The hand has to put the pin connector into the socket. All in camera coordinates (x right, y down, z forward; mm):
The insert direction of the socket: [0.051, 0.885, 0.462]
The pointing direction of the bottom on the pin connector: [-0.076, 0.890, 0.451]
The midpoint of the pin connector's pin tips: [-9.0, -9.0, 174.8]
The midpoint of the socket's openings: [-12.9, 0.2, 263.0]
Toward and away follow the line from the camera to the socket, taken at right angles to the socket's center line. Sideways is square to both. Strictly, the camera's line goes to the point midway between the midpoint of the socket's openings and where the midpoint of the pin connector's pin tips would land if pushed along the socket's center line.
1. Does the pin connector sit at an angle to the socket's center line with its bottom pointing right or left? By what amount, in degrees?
left, 7 degrees
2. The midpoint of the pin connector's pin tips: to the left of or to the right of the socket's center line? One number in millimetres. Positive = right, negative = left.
0
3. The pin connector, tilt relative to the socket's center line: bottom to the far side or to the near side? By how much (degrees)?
0 degrees
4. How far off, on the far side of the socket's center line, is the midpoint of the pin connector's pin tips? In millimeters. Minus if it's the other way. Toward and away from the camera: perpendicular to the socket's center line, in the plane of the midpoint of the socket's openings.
-74
